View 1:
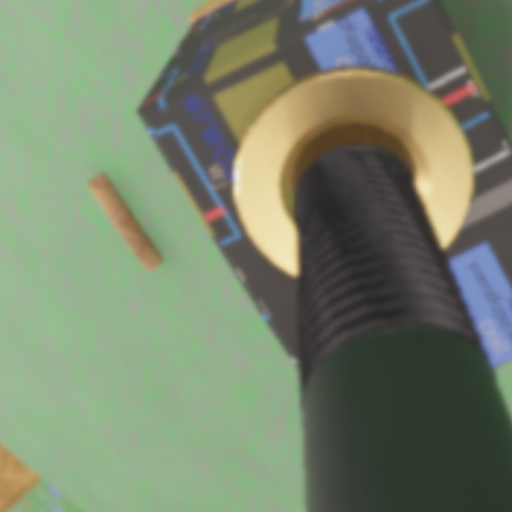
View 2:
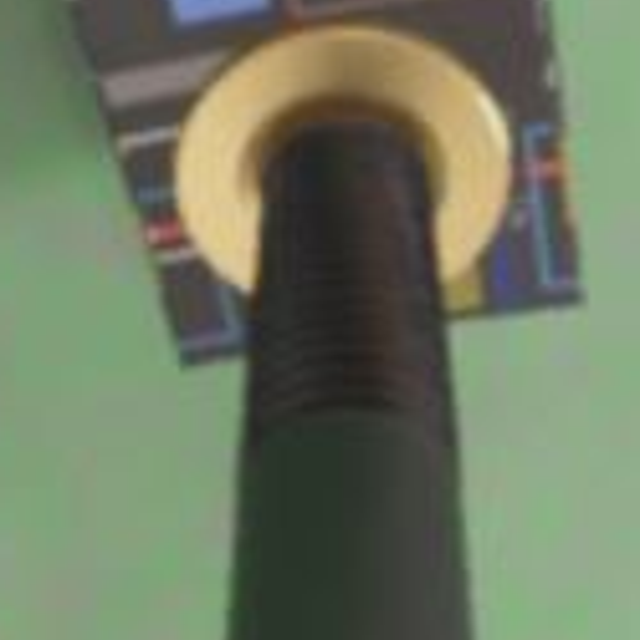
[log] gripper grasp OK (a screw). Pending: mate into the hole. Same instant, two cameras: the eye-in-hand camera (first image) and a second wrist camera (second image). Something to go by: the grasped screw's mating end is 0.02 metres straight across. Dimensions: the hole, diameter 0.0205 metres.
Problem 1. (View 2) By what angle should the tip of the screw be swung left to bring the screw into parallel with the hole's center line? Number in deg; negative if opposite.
+2.0
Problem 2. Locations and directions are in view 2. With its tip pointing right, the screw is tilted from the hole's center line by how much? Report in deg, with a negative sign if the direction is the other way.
+2.0
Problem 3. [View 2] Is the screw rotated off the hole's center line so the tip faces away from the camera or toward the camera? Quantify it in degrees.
toward, 0.4°
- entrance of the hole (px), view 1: (355, 186)
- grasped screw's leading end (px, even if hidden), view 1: (356, 199)
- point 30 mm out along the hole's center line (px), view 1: (366, 273)
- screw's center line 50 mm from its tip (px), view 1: (393, 373)
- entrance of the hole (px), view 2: (342, 181)
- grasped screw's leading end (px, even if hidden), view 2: (346, 188)
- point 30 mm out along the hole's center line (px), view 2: (354, 318)
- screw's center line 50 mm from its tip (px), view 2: (348, 456)
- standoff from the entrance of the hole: 3.4 mm
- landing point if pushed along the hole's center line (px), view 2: (345, 174)
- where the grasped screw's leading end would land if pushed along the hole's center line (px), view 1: (355, 191)
